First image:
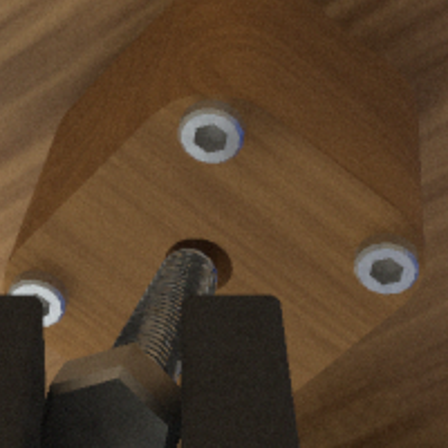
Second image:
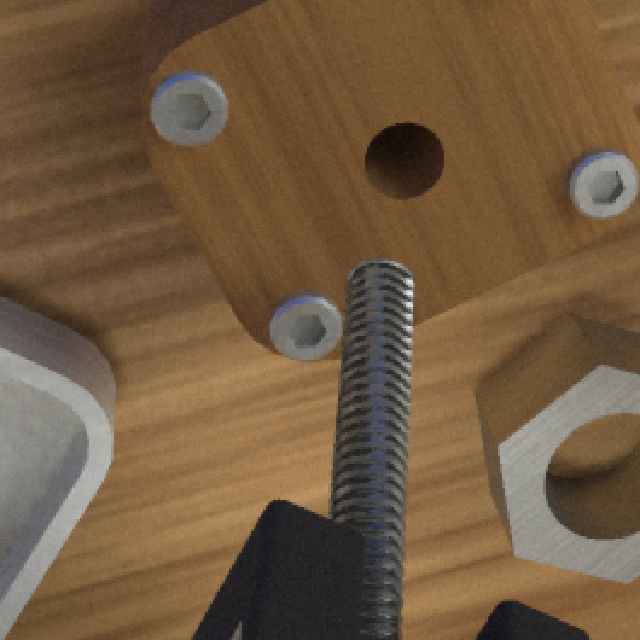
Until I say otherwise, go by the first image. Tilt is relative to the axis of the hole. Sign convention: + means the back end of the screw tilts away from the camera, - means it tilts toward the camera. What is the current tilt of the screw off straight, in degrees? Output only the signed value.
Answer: -25
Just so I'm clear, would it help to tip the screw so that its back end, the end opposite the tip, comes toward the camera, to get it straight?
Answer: No
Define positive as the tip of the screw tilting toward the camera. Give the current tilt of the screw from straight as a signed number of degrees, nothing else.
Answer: -25
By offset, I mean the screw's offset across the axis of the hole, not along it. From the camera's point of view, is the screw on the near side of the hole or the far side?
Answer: The near side.
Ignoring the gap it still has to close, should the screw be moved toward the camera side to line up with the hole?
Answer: No
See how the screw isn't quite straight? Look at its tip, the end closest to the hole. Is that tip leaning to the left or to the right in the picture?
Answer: Right
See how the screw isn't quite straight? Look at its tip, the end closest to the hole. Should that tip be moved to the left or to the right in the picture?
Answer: Left
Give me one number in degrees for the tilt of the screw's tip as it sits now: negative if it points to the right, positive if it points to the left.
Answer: -5°
